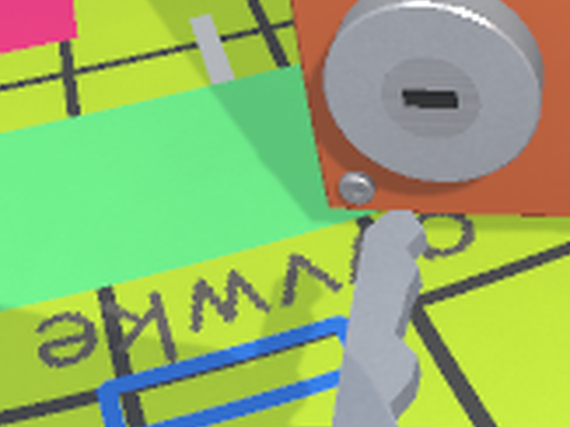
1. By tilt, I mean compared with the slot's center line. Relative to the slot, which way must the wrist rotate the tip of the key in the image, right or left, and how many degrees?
Right, 3 degrees

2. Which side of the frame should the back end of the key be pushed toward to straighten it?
Left

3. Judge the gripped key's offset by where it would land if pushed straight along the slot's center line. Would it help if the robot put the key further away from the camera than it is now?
Yes
